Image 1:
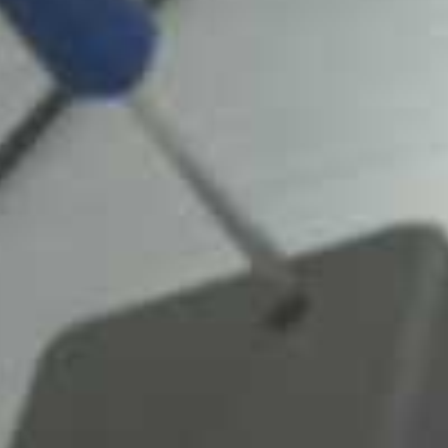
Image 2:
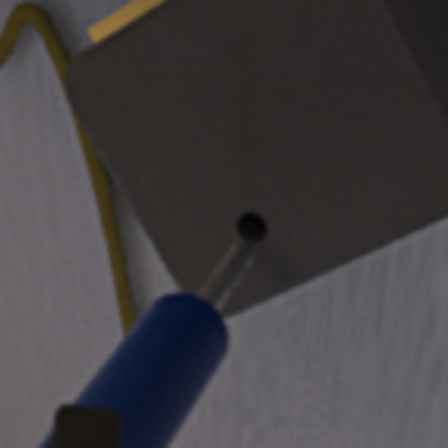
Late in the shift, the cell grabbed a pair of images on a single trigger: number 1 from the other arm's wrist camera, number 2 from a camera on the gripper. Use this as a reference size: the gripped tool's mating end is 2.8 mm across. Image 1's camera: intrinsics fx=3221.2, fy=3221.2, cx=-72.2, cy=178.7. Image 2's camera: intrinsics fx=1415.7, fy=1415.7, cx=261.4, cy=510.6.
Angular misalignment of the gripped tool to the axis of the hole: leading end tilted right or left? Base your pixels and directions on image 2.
Left
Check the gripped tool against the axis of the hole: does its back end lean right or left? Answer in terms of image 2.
Right
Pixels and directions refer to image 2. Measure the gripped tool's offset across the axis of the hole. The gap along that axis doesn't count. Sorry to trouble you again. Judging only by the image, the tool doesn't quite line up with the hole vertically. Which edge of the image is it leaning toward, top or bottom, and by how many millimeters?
Bottom, 1.7 mm
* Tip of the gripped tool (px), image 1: (299, 297)
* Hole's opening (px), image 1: (287, 313)
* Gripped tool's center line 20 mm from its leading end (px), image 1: (161, 123)
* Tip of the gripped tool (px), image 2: (250, 241)
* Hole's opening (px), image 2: (252, 227)
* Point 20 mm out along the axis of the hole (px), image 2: (191, 291)
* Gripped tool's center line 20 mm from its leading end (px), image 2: (204, 308)
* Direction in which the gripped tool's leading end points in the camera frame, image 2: [0.24, -0.51, 0.83]
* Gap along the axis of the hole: 0.2 mm
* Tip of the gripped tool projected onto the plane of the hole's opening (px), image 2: (251, 241)
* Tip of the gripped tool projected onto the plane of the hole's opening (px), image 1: (300, 299)
